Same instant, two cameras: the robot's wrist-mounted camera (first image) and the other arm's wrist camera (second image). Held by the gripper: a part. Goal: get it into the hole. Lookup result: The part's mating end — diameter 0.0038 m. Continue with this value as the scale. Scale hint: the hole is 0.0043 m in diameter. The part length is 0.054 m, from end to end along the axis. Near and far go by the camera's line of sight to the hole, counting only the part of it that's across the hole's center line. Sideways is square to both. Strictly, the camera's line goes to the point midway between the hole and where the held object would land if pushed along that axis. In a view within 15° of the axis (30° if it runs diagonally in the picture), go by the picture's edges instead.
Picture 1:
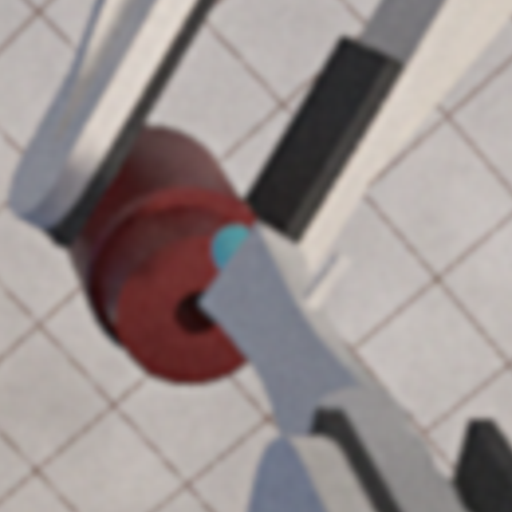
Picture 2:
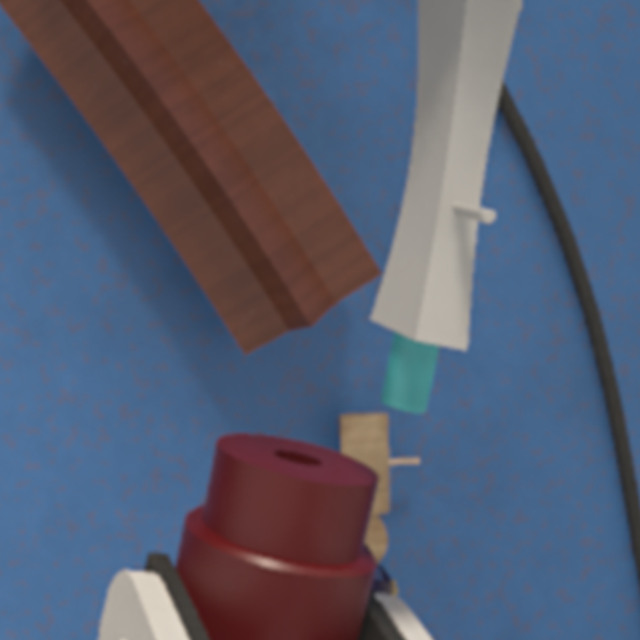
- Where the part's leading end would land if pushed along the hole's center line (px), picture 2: (383, 494)
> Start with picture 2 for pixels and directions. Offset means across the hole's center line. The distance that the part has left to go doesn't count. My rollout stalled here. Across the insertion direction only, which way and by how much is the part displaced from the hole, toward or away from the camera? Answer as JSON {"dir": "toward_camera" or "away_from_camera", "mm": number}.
{"dir": "toward_camera", "mm": 5.5}
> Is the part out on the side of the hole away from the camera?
No
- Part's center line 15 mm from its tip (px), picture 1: (282, 327)
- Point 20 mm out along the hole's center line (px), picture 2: (338, 225)
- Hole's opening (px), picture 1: (197, 312)
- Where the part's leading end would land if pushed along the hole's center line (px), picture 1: (212, 211)
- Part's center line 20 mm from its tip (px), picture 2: (448, 155)
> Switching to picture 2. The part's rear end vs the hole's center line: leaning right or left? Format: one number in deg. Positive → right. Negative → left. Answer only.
1
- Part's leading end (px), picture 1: (233, 247)
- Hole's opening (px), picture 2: (297, 458)
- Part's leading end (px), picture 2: (402, 406)
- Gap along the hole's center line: 7.3 mm
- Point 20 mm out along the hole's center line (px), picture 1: (254, 427)
